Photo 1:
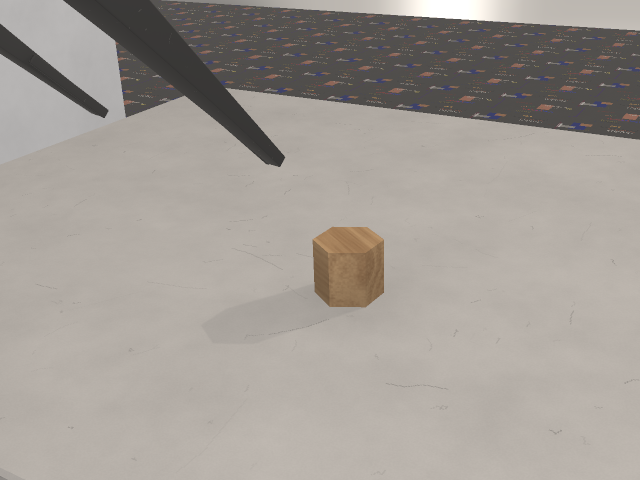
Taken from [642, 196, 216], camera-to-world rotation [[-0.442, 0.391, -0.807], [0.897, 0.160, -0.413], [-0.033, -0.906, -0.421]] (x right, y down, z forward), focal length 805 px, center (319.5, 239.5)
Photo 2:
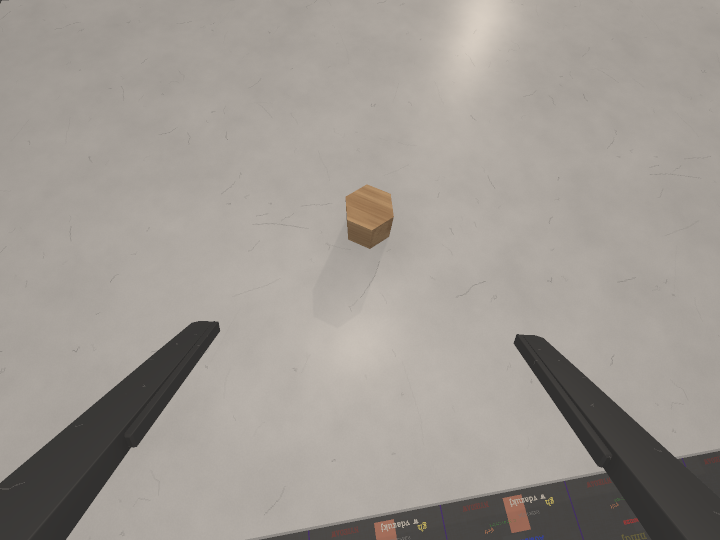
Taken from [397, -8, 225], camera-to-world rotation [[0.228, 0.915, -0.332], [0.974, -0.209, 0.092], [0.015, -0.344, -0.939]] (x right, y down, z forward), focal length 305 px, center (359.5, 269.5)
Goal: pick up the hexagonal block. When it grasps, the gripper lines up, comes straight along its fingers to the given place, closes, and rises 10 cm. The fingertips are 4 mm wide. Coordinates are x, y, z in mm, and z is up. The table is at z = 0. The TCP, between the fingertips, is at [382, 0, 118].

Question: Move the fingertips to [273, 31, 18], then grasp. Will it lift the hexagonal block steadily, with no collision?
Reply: Yes.

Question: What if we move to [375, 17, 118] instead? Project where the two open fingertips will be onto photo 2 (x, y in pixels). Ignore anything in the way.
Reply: [265, 295] and [549, 307]

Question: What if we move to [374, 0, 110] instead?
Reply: [227, 307] and [495, 318]

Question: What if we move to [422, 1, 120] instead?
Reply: [228, 454] and [572, 468]

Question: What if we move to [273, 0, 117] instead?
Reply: [203, 100] and [421, 109]
